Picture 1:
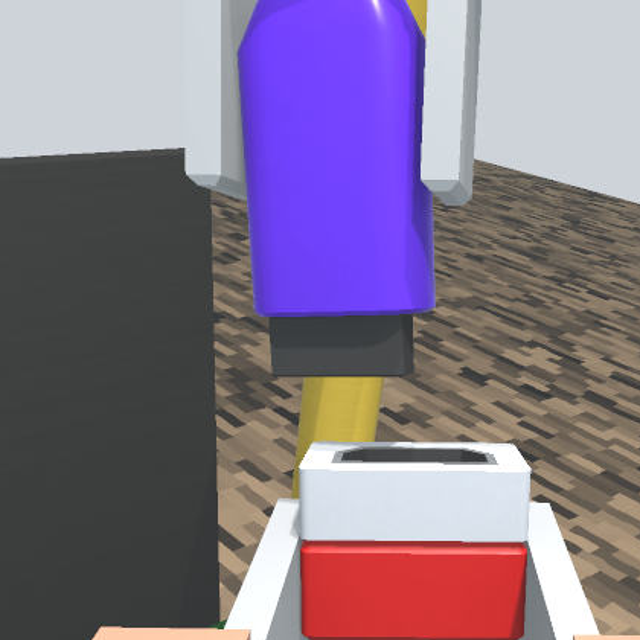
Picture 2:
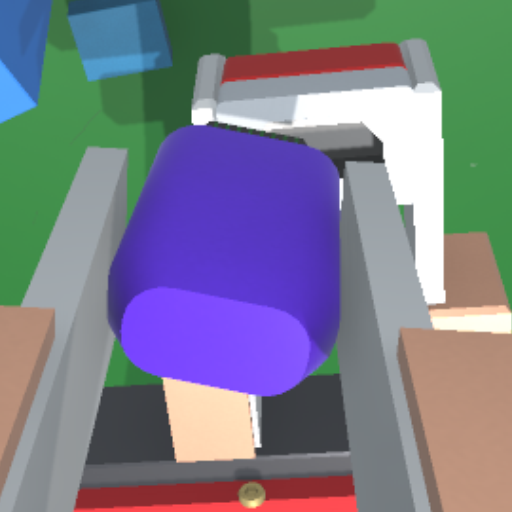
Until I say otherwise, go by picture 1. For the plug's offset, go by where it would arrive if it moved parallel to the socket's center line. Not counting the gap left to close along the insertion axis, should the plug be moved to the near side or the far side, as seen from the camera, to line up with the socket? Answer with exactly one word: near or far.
near

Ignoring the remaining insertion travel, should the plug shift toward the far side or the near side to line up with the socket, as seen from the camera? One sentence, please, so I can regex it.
It should shift toward the near side.

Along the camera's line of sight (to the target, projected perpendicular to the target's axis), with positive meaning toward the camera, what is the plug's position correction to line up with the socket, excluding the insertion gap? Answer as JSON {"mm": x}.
{"mm": 5.0}

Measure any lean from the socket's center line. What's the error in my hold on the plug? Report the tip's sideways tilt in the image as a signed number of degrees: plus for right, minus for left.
3°

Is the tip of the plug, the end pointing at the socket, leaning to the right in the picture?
Yes

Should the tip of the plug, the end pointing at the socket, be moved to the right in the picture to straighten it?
No

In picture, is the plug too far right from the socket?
No

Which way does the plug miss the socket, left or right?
left

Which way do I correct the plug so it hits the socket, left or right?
right
